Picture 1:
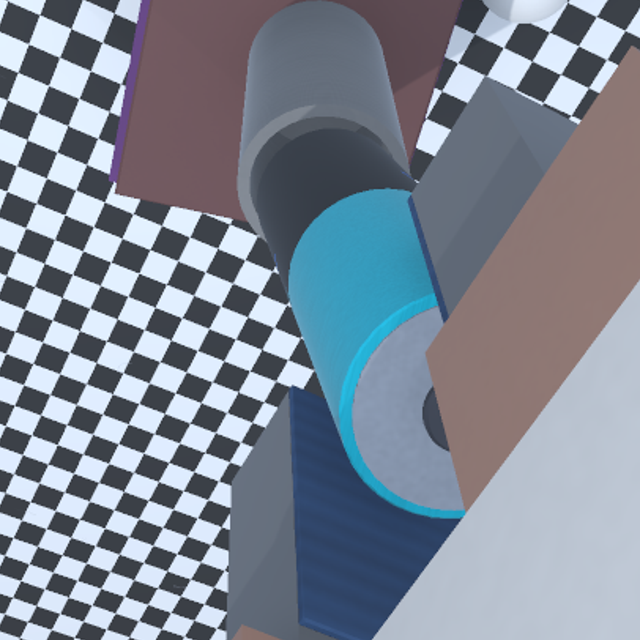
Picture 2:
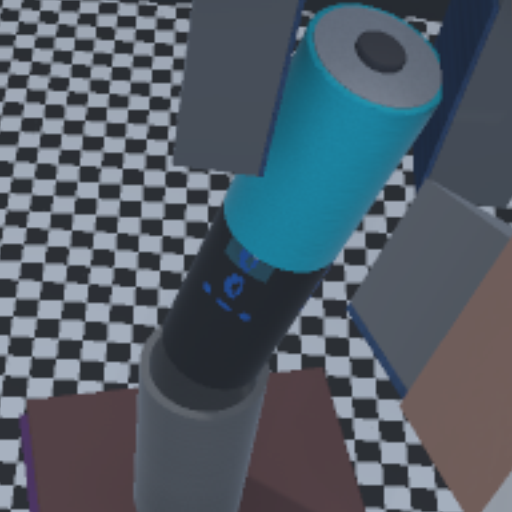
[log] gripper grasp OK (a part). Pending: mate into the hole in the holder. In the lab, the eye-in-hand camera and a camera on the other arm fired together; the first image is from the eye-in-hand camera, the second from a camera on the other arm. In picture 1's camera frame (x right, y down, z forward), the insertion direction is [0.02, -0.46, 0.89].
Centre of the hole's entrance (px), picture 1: [323, 185]
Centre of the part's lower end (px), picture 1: [329, 200]
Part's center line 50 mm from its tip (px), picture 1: [409, 323]
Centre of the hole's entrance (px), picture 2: [204, 365]
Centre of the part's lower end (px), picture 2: [213, 344]
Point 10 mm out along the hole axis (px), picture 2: [208, 333]
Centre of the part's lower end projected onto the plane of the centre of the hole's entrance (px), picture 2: [210, 365]
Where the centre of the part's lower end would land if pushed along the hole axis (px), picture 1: [327, 179]

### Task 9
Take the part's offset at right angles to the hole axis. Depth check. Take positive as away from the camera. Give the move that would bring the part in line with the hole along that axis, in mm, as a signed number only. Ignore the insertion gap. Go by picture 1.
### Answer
+1.0

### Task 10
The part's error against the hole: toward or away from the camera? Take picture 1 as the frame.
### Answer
Toward

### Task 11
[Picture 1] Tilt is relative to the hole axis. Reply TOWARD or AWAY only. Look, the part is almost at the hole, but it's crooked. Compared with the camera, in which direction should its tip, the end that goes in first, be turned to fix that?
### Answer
TOWARD

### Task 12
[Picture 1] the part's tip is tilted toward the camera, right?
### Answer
no

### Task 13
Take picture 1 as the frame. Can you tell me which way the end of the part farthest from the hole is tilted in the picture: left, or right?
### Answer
Right

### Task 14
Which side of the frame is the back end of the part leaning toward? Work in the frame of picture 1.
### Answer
Right
